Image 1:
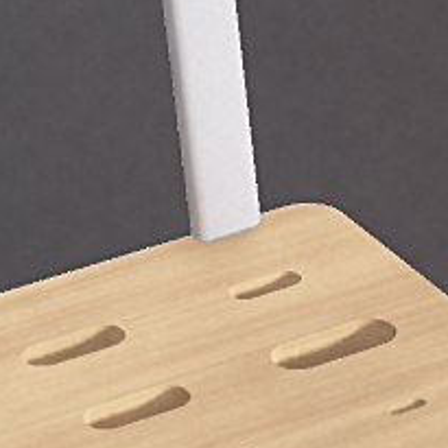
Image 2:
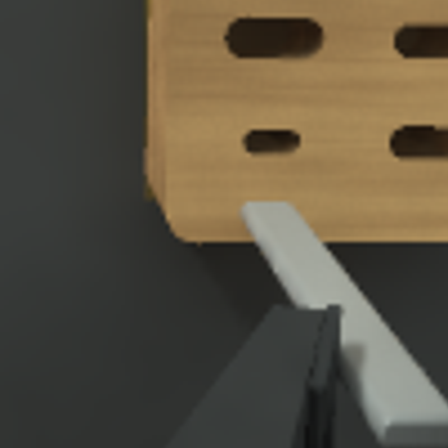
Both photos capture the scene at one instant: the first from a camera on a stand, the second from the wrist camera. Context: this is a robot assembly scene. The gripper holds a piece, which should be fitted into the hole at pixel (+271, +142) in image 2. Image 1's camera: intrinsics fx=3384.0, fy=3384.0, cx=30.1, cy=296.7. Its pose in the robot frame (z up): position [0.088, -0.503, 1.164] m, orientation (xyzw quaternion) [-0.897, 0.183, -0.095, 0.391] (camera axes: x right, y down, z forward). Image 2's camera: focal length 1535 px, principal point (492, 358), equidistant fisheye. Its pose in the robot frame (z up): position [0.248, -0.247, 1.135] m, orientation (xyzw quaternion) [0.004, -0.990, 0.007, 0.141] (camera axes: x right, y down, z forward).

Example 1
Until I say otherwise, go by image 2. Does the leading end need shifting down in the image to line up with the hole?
No
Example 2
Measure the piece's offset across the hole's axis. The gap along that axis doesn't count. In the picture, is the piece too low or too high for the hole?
It's too low in the picture.
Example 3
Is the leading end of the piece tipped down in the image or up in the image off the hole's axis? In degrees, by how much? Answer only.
5 degrees up
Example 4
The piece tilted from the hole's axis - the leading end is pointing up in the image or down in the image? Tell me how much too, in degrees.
5 degrees up
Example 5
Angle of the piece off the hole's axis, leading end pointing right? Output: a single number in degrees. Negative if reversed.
-1
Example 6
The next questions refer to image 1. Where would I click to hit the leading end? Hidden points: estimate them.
(226, 231)
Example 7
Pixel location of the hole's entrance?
(265, 285)
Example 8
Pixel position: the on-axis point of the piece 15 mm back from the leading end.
(210, 100)
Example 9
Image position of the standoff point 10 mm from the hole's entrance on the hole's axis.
(260, 199)
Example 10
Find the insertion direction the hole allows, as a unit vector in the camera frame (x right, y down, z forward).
[0.08, 0.87, 0.49]
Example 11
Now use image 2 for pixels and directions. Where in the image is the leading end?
(267, 212)
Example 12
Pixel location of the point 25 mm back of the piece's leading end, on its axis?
(299, 258)
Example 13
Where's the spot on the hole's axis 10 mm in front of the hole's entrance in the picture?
(282, 149)
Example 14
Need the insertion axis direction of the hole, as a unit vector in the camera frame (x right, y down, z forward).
[-0.28, -0.24, 0.93]
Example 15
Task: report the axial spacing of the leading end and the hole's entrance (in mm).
1.8
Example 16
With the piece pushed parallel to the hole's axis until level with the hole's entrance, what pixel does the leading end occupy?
(265, 210)
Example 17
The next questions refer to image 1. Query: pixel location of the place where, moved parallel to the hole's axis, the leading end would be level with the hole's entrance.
(227, 246)
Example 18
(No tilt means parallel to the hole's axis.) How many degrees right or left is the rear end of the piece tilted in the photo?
3° left.
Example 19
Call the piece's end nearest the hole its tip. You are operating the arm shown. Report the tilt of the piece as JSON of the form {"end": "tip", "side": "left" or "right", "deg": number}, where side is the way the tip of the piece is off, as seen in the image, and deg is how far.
{"end": "tip", "side": "right", "deg": 3}
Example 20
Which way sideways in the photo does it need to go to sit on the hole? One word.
right
